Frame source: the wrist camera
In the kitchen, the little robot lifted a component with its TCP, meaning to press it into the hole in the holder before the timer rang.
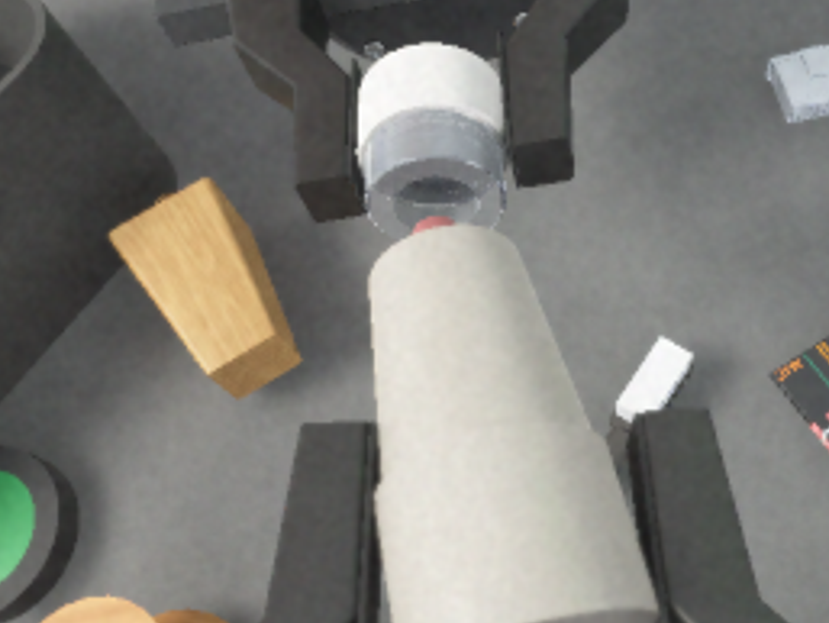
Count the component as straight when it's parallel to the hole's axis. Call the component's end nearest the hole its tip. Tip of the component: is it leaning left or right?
Left.
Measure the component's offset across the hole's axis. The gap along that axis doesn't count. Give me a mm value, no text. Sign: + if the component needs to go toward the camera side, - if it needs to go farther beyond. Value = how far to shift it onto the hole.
-1.9
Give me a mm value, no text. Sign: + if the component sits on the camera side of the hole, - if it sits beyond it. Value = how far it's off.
1.9
